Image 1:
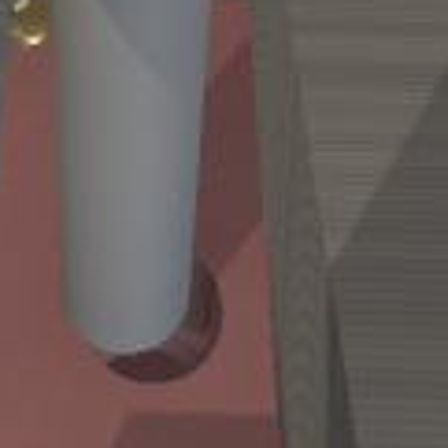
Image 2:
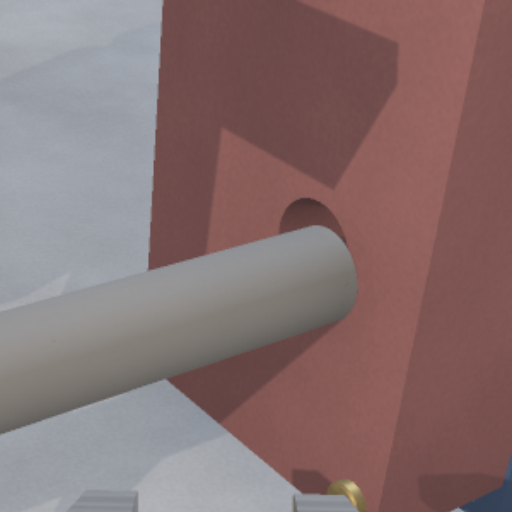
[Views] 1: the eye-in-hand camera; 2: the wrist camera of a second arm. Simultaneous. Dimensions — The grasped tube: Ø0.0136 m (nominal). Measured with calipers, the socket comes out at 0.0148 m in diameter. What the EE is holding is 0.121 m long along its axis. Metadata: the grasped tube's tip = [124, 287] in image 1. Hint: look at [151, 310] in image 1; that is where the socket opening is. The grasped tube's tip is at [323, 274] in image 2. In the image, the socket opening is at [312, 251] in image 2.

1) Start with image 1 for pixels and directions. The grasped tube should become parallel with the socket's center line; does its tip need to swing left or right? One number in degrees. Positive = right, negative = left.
0
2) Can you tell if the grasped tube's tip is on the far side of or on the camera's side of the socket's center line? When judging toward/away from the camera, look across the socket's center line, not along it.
far side
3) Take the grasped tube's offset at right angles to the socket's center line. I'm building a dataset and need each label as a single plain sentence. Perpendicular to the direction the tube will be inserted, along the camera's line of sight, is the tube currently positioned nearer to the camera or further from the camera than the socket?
It is positioned further from the camera.
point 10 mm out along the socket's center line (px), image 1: [153, 264]
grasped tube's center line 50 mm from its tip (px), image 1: [130, 13]
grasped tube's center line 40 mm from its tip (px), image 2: [73, 350]
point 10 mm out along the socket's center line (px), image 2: [256, 267]
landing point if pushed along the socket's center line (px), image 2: [324, 273]
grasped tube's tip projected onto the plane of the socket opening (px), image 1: [124, 288]
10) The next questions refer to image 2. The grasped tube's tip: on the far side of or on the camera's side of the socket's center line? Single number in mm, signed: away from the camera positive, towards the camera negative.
-1.0
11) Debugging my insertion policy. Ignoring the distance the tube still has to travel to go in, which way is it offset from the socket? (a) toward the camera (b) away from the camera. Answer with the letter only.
a
